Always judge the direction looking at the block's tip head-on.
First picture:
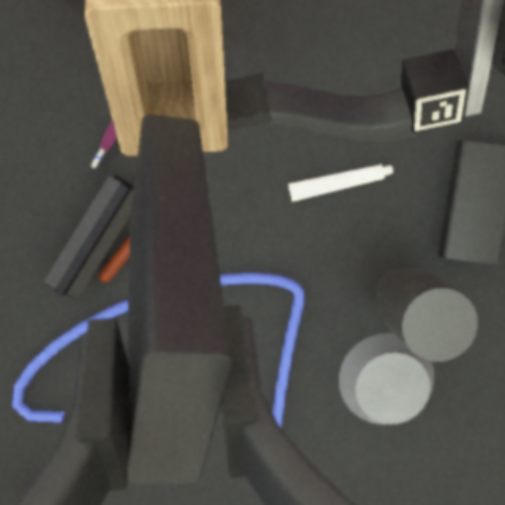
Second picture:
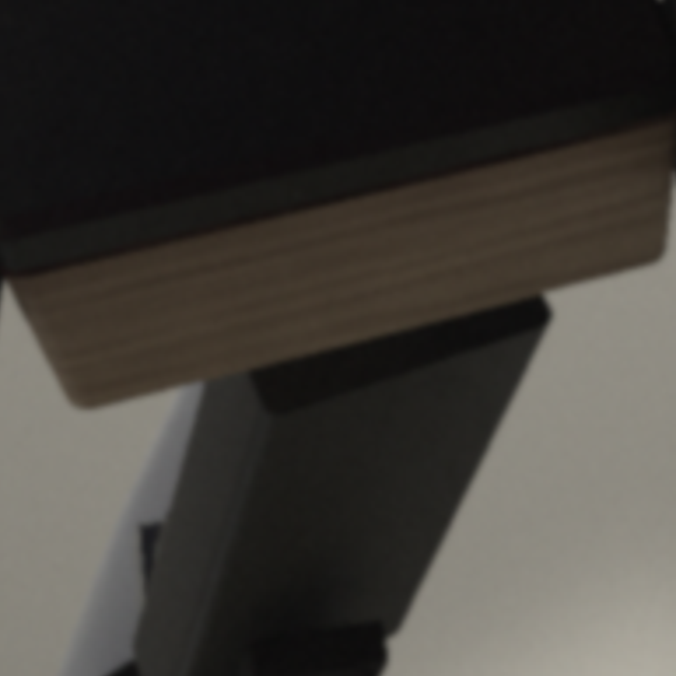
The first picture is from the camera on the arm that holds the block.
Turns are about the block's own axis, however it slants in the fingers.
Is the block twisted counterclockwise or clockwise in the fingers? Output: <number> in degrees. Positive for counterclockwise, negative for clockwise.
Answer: 13.9
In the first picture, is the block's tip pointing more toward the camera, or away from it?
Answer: away
